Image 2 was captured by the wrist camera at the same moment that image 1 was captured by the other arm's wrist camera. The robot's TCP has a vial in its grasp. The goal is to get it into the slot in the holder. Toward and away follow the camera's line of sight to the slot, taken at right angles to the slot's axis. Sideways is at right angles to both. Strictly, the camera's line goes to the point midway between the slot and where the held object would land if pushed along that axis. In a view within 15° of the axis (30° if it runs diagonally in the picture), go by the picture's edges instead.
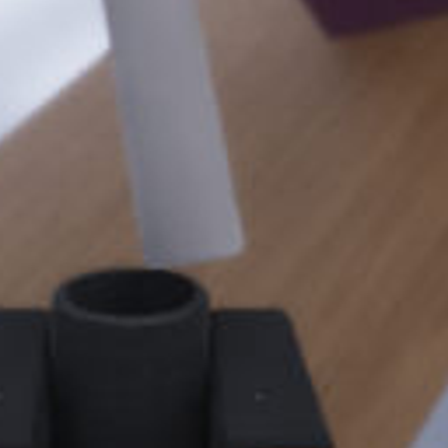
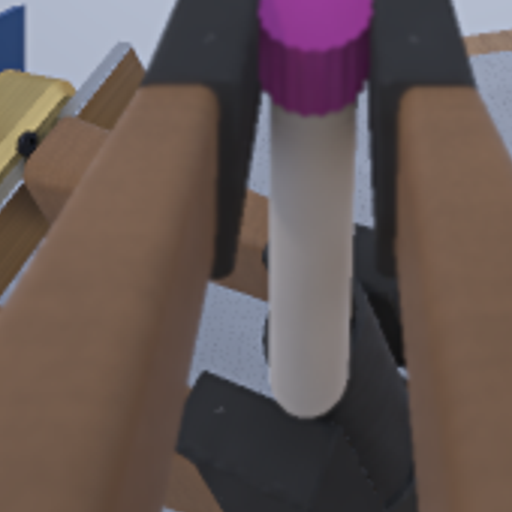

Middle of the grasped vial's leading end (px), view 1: [195, 261]
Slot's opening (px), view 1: [130, 291]
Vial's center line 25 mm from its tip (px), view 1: [155, 40]
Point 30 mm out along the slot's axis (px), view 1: [130, 6]
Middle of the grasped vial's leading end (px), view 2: [308, 374]
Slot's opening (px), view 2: [313, 319]
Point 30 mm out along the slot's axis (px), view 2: [246, 177]
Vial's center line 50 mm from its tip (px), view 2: [314, 89]
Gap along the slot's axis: 2 mm
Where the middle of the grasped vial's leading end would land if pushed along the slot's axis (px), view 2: [312, 382]
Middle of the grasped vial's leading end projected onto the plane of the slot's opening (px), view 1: [195, 278]
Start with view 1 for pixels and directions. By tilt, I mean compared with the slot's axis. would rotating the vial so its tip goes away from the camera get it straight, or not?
yes
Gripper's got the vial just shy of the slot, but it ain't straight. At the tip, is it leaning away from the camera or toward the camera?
Toward
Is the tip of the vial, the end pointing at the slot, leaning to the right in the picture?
Yes
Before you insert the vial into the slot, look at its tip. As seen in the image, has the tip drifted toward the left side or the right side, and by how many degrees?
The right side, 10.2 degrees
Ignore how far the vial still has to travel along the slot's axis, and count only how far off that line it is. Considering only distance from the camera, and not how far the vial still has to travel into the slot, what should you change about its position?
Move it closer to the camera
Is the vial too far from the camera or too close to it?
Too far from the camera, by 4 mm.
